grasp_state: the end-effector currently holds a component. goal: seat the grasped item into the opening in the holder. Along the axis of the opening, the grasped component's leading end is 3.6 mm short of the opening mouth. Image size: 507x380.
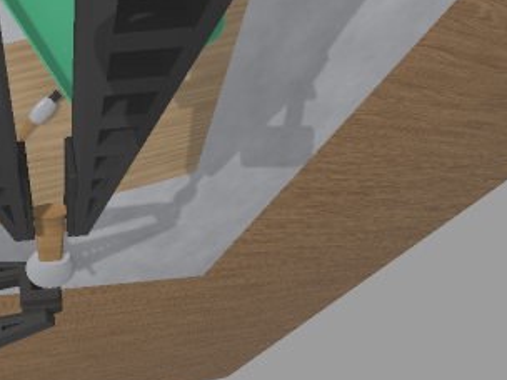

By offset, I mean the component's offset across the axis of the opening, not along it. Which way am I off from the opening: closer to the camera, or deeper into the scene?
Closer to the camera.
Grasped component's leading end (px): (51, 285)
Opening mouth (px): (39, 283)
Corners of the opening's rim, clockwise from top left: (30, 278), (47, 277), (48, 288), (30, 290)
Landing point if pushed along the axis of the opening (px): (51, 288)
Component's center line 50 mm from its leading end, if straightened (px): (46, 245)
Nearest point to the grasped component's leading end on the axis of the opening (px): (38, 281)
